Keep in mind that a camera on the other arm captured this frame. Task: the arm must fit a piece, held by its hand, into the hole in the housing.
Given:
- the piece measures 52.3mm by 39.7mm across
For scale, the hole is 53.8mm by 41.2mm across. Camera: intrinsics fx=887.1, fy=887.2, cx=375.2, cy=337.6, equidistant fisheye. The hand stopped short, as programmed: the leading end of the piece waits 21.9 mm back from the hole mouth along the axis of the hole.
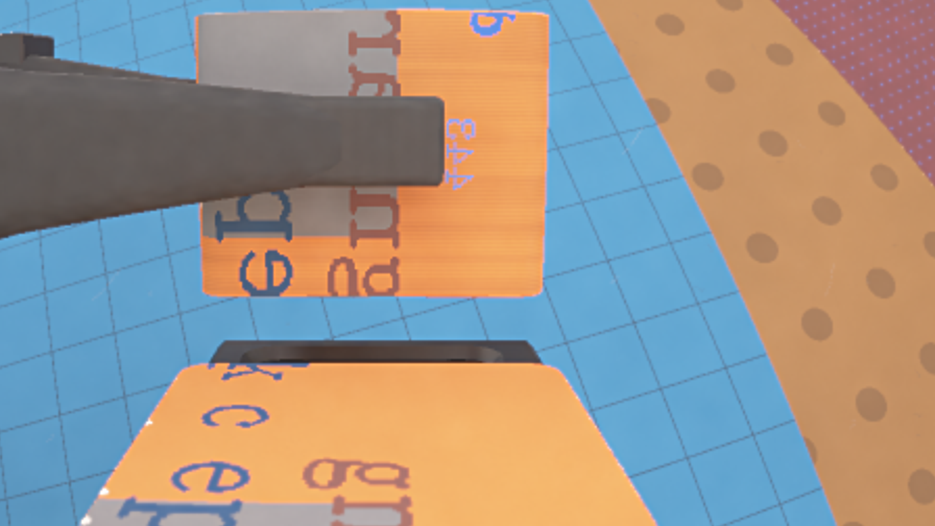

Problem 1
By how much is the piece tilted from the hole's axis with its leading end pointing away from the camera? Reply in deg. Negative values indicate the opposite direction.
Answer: 0
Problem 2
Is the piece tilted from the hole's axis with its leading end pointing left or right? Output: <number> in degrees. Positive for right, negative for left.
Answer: 0
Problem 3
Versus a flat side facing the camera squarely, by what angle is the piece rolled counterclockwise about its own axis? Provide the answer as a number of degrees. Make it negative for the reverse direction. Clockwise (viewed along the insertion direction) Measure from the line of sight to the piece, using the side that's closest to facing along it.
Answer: 0
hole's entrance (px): [372, 400]
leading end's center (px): [372, 255]
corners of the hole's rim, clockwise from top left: [256, 348], [488, 348], [541, 474], [201, 474]
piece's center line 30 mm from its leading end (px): [372, 40]
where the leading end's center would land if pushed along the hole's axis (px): [373, 401]
